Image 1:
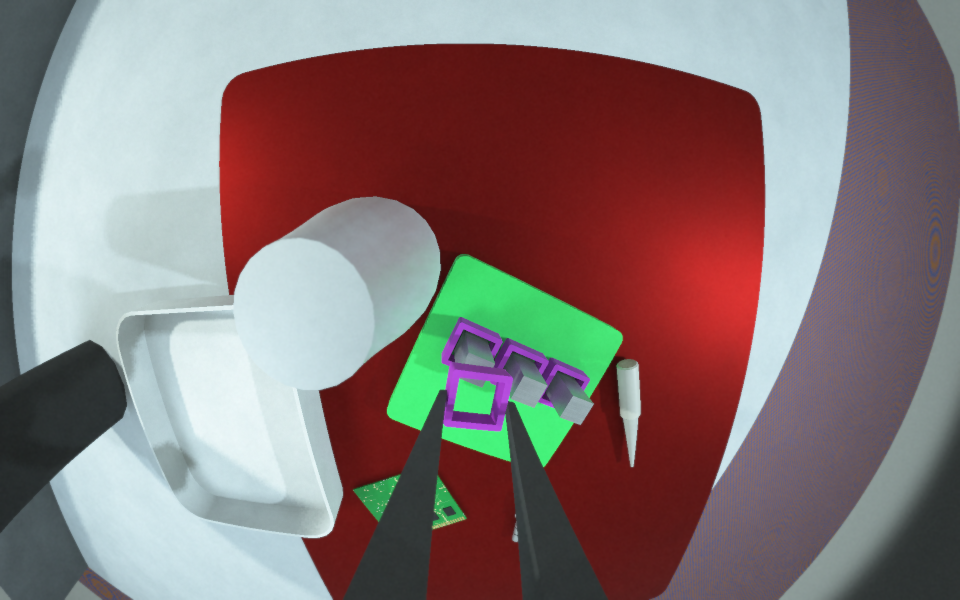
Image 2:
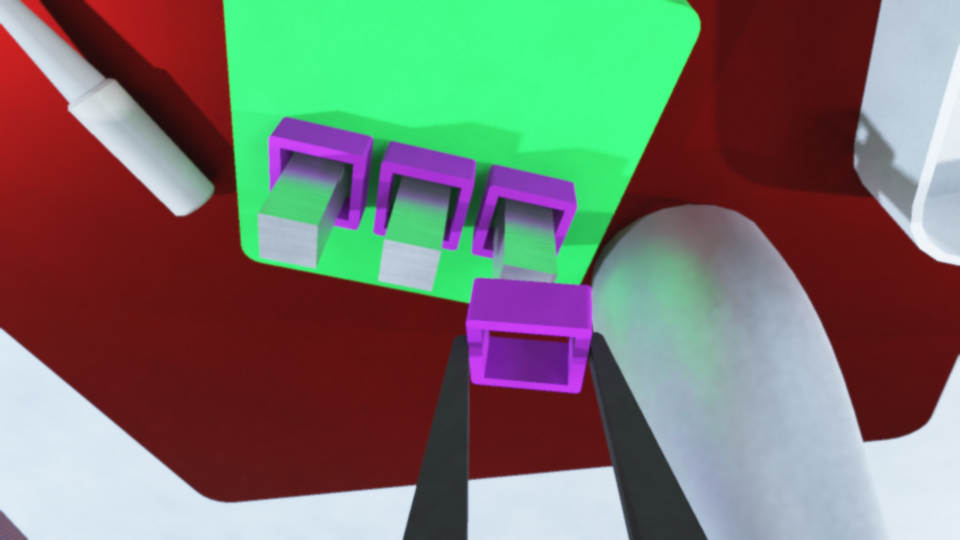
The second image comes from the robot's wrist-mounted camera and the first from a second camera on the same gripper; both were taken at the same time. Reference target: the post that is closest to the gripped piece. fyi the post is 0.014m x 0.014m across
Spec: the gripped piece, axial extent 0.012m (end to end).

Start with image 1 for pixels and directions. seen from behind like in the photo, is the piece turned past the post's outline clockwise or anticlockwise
anticlockwise

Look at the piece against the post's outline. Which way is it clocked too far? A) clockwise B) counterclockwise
B

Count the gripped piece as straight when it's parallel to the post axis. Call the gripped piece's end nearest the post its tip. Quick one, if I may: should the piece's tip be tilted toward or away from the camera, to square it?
Toward

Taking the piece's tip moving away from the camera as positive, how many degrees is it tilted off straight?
5°

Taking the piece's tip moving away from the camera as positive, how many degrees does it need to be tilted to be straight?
-5°

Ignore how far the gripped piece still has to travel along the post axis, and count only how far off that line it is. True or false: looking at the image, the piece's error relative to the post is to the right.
False

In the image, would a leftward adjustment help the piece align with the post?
No

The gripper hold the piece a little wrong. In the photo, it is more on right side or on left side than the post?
Left side

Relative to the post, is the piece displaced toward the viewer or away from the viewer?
Away from the viewer

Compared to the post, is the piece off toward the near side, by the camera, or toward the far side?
Toward the far side, 4.0 mm.

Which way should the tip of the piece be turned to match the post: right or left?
Right

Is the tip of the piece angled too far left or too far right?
Too far left

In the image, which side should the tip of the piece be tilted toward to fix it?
Right
